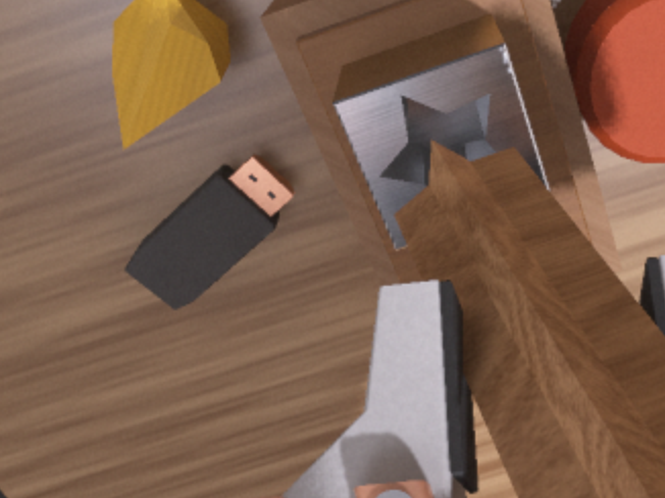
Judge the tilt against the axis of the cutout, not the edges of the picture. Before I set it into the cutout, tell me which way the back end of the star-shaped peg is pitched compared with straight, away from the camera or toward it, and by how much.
Away from the camera by 6°

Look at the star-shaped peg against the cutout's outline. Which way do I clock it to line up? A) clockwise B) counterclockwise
B

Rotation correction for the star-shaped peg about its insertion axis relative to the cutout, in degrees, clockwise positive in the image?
-11

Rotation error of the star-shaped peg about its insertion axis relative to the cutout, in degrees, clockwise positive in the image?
+11

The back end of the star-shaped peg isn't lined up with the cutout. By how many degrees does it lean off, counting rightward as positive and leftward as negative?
+11°

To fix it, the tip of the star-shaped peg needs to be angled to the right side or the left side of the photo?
It needs to be angled to the right side.

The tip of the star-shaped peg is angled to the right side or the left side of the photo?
It is angled to the left side.

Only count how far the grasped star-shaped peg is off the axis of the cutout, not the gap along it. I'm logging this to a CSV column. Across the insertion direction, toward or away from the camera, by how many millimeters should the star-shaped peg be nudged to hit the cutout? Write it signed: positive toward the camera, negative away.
-3.3

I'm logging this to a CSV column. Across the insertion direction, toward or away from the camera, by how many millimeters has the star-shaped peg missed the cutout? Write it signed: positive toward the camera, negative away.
3.3

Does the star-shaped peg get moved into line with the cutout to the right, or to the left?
left
